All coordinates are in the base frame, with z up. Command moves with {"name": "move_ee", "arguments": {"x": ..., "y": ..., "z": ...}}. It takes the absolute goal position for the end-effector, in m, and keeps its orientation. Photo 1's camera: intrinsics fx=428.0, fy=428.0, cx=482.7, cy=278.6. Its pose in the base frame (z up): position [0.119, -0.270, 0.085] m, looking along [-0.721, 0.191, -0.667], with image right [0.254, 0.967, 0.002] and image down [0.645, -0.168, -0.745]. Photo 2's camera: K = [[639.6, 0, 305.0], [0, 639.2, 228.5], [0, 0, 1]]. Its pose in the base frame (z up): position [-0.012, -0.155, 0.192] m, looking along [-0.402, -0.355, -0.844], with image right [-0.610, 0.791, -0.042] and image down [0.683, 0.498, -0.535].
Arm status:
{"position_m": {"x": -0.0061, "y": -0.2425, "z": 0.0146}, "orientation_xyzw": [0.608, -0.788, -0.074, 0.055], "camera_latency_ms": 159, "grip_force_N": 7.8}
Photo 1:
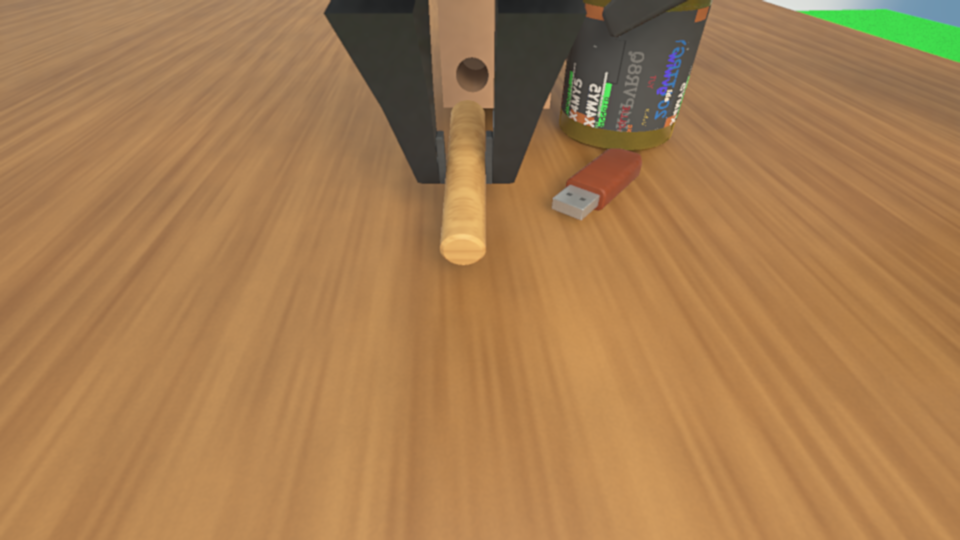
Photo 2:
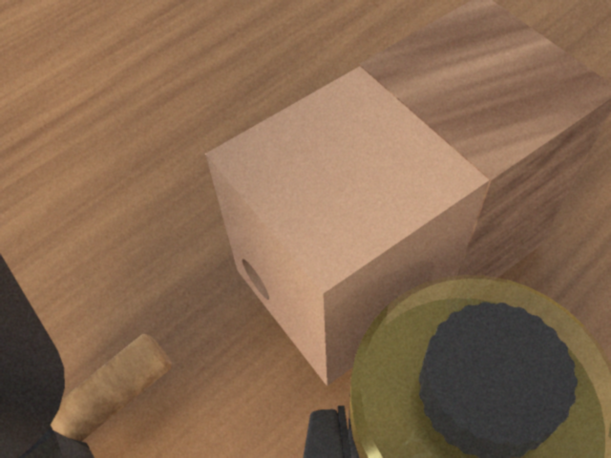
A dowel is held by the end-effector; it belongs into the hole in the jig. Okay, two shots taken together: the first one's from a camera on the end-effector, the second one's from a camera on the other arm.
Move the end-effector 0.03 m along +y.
{"name": "move_ee", "arguments": {"x": -0.0061, "y": -0.2125, "z": 0.0146}}
